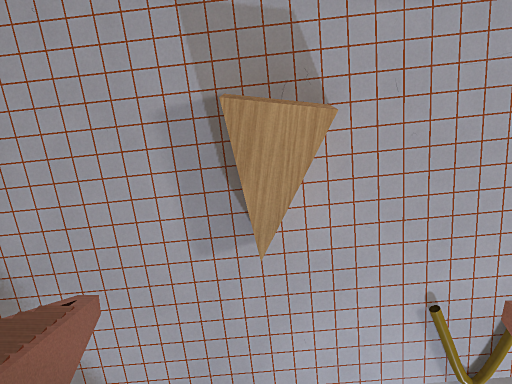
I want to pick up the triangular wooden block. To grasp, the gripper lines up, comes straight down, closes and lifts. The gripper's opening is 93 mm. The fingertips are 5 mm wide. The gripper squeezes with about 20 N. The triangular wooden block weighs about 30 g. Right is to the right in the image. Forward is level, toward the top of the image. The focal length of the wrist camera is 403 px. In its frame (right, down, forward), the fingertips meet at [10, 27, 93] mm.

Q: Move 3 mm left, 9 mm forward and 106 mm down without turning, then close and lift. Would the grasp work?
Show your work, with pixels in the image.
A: Open fingertips: [176, 162] and [372, 164]
Their height above the table: 18 mm
Way in: clear.
The fingers overlap it by 7 mm from their tips.
Width at the pads: 35 mm
Once gripped, the pads press on it about 20° from head-on.
Weight: about 30 g
Center of mass: [271, 154], 3 mm horizontally from the middle of where it's gripped
The pads can hold that.
Answer: Yes.

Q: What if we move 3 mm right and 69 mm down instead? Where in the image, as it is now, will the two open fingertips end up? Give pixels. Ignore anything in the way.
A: [173, 206] and [409, 208]
